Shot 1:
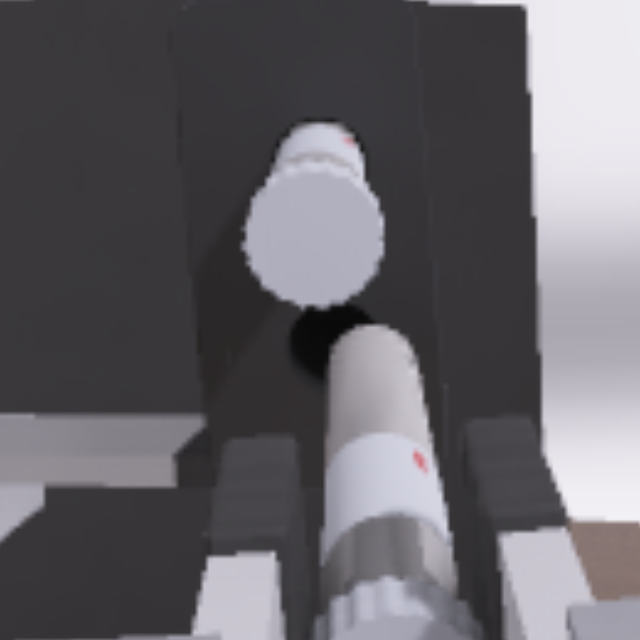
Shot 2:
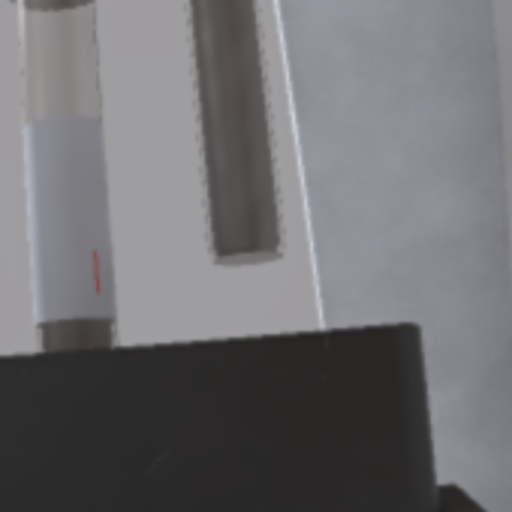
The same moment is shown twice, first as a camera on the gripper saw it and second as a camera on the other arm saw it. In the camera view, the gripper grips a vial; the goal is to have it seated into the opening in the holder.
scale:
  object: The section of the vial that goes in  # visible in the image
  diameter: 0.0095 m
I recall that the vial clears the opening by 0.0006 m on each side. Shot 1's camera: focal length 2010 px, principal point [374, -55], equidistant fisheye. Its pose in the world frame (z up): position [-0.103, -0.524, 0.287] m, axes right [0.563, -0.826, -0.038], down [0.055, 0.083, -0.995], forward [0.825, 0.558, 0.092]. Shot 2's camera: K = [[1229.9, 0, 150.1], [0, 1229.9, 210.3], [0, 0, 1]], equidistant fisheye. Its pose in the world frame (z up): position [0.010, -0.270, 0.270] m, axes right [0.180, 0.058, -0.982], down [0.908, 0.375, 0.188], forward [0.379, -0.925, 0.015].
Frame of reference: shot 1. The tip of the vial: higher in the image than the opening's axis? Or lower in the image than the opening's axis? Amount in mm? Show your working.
Tip at [372, 367], opening at [334, 348]
Gap along the axis ≈ 11.4 mm
Pushed straight in, it lands at [370, 344]
Its miss has a component of 3.1 px toward the top of the picture
Scale that way ≈ 8.7 px/mm
Offset = 3.1 / 8.7 = 0.4 mm
So: 0.4 mm higher
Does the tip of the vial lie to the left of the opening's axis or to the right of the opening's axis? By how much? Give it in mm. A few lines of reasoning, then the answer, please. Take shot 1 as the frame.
Tip at [372, 367], opening at [334, 348]
Gap along the axis ≈ 11.4 mm
Pushed straight in, it lands at [370, 344]
Its miss has a component of 35.7 px to the right
Scale that way ≈ 8.96 px/mm
Offset = 35.7 / 8.96 = 4.0 mm
So: 4.0 mm right
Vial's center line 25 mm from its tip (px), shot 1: [377, 424]
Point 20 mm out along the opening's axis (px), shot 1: [334, 388]
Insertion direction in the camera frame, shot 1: [-0.02, -0.01, 1.00]
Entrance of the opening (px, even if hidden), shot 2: [259, 350]
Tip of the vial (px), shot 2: [247, 259]
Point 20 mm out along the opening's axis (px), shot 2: [243, 181]
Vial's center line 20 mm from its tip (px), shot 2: [232, 99]
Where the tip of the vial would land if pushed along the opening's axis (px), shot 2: [256, 353]
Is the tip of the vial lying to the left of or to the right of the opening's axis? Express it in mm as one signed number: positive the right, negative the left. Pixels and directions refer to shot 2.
-0.4
